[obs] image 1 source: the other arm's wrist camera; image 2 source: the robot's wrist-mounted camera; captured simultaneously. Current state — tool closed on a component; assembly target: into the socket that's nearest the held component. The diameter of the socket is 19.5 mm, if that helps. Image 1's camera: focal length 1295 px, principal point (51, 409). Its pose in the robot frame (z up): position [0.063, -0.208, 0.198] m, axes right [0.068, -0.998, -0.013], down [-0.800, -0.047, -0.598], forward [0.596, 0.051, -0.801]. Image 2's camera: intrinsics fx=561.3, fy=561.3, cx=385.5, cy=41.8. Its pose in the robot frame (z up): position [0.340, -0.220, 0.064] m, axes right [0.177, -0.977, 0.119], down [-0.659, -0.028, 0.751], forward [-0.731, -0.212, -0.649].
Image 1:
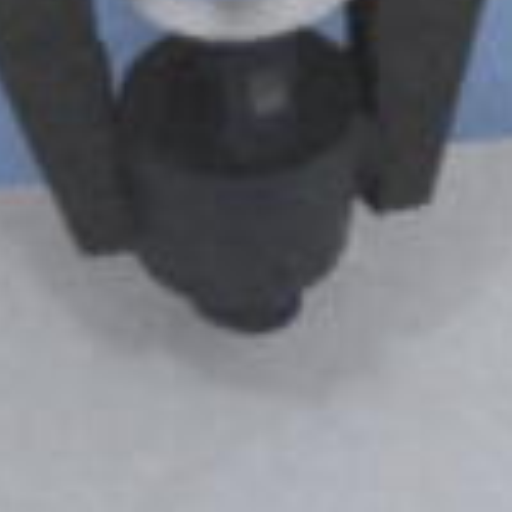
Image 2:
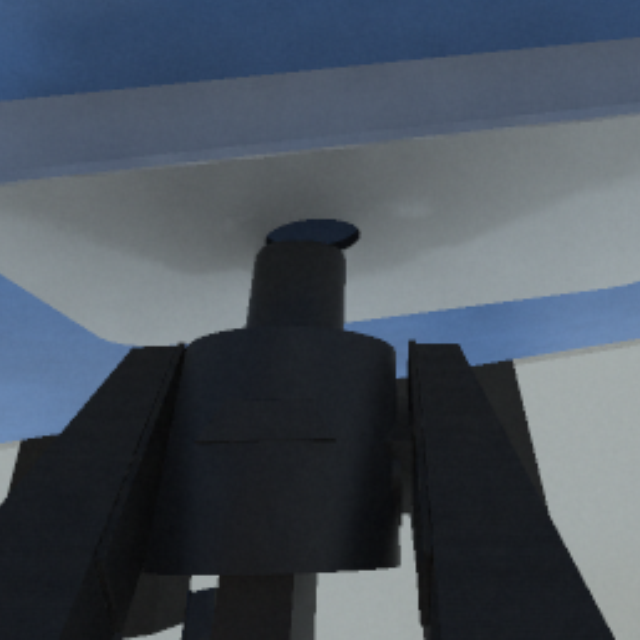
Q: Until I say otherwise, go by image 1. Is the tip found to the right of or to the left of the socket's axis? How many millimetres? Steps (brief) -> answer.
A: Tip at (238, 293), socket at (249, 294)
Gap along the axis ≈ 2.6 mm
Pushed straight in, it lands at (237, 302)
Its miss has a component of 10.9 px to the left
Scale that way ≈ 5.46 px/mm
Offset = 10.9 / 5.46 = 2.0 mm
Final answer: left, 2.0 mm

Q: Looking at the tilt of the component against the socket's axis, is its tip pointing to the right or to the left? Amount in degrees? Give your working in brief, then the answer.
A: Tip at (238, 293)
50 mm back along its center line: (238, 74)
If it were straight, that would be at (272, 71)
The difference has a component of 33.6 px to the left
At about 6.64 px/mm, that's 33.6 / 6.64 = 5.1 mm
Its rear end leans asin(5.1 / 50) = 6° that way, so its tip points to the right
Final answer: right, 6°
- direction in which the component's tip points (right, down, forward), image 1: [0.12, 0.59, 0.80]
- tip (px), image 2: (301, 256)
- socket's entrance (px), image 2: (313, 239)
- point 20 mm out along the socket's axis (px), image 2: (316, 346)
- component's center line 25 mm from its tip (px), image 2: (289, 399)
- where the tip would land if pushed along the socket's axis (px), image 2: (301, 243)

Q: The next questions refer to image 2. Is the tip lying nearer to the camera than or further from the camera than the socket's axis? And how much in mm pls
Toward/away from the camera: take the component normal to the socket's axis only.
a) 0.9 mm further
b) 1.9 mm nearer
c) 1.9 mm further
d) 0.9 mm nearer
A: c

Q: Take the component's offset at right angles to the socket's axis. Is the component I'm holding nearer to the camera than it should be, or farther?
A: It's farther than it should be.
